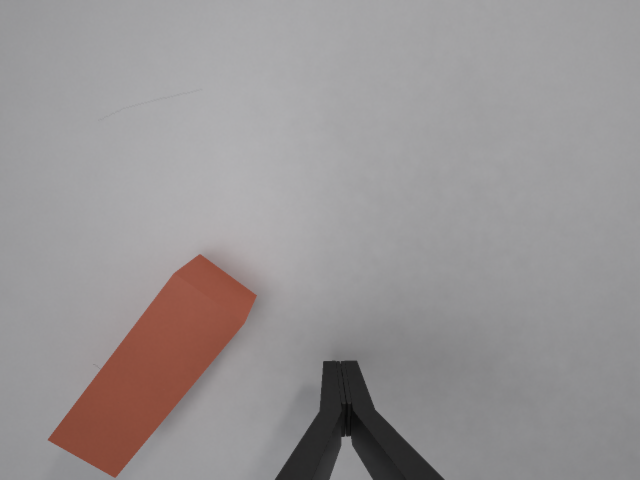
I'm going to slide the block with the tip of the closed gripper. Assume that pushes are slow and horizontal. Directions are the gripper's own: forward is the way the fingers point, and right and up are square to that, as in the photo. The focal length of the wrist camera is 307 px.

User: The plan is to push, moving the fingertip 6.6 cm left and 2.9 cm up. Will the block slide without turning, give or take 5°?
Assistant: No.

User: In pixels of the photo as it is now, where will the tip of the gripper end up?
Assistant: [155, 307]

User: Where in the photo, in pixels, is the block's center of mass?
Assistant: [158, 363]

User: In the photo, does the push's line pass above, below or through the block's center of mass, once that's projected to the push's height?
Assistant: Above it

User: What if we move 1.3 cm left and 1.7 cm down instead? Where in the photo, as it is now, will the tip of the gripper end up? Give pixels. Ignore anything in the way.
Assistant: [305, 415]

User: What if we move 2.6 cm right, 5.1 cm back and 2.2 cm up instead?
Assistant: [491, 441]

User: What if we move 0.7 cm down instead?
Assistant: [339, 392]

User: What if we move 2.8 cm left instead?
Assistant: [265, 377]

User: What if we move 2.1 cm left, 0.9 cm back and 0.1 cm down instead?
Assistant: [281, 397]

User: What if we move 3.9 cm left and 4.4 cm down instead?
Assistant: [242, 471]

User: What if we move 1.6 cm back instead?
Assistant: [344, 407]
